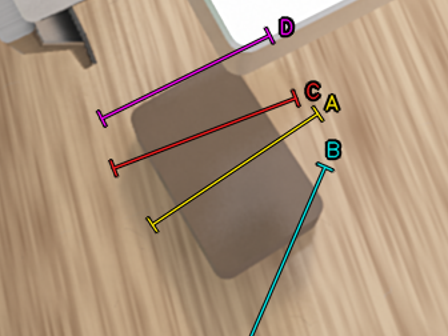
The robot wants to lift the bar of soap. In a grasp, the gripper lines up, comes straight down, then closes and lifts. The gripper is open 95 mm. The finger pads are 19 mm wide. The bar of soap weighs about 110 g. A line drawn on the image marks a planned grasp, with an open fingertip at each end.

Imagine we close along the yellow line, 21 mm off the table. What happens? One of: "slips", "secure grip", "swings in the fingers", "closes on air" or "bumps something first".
secure grip
